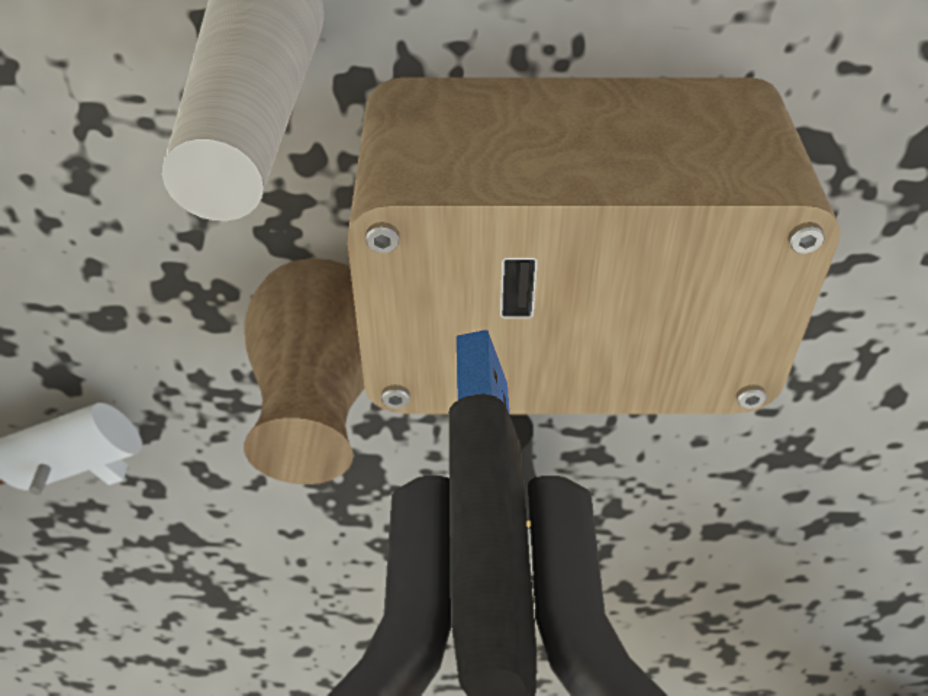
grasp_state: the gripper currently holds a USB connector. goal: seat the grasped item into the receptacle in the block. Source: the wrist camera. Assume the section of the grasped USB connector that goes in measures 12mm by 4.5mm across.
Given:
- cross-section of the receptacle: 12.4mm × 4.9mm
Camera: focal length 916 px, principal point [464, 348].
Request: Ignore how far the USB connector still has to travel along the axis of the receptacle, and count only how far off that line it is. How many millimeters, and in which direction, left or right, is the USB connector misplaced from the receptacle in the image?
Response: 5.7 mm, left
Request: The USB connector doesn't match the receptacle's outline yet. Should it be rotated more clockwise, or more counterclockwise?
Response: It should be rotated more clockwise.
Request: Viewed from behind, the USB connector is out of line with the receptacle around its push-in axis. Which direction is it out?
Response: Counterclockwise
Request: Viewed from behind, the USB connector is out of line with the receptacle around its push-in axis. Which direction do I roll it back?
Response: Clockwise
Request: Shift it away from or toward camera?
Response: Away
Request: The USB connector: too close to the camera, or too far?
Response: Too close
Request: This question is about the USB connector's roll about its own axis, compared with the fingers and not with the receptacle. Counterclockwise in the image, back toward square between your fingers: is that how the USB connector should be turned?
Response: No
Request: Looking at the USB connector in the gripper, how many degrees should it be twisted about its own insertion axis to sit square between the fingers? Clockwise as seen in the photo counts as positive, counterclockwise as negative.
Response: 15°
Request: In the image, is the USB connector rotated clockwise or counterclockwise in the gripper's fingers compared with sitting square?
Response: counterclockwise
